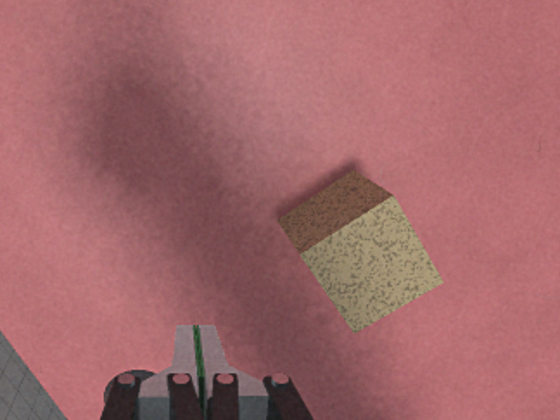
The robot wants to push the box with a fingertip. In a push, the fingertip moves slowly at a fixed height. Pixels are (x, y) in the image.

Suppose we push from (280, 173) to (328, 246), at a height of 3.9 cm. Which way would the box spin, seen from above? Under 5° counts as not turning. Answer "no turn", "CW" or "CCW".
CCW
